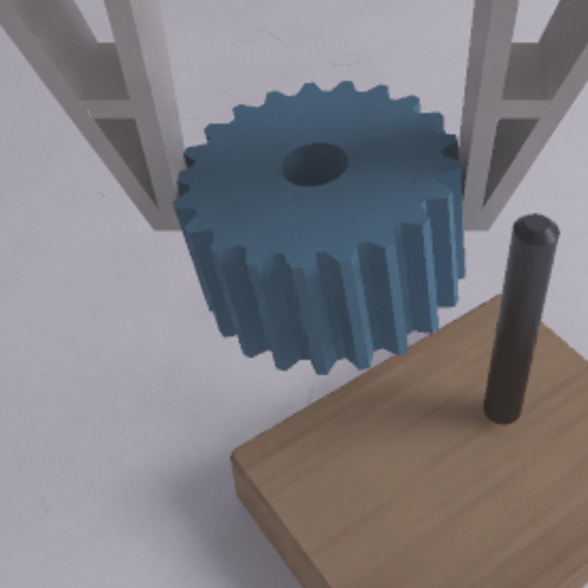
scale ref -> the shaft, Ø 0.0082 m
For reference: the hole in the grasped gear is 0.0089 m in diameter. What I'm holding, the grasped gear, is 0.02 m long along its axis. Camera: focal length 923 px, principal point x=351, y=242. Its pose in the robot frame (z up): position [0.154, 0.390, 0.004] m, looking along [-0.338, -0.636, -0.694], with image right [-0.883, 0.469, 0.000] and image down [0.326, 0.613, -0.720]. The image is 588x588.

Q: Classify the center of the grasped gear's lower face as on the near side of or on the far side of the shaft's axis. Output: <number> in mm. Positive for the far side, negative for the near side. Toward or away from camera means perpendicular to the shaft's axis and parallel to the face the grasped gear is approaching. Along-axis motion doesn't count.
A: -30
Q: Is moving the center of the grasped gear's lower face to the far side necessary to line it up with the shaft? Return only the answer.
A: yes
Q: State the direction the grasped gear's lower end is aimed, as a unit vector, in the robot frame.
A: [-0.11, 0.06, -0.99]
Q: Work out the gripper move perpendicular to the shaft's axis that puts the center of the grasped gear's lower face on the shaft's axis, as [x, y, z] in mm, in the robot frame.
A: [-42.6, -5.9, 0.0]
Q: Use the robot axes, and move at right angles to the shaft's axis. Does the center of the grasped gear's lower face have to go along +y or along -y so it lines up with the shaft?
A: -y
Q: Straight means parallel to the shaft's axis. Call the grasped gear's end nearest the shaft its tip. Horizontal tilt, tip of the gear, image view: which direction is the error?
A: Right
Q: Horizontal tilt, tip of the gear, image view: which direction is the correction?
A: Left
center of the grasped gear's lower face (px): x=335, y=270
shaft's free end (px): x=537, y=222
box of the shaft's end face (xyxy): [524, 213, 550, 231]
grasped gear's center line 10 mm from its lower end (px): x=325, y=220
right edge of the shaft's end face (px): x=550, y=223
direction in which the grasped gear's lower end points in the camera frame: [0.12, 0.71, 0.69]
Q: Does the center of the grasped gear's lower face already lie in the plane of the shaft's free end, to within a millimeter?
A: no
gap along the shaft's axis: 14 mm
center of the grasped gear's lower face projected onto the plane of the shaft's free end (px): x=336, y=332
